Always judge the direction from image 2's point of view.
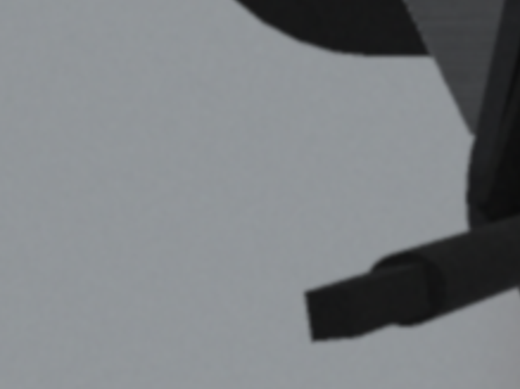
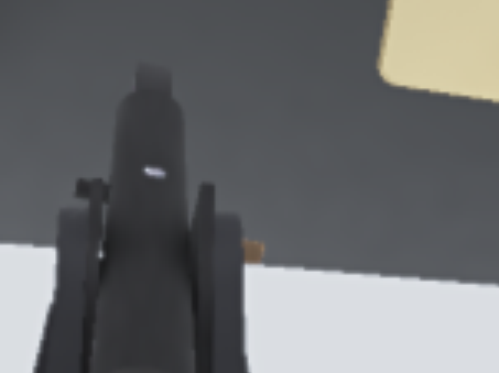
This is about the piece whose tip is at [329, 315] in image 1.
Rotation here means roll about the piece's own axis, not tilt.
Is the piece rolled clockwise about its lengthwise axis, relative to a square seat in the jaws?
Yes
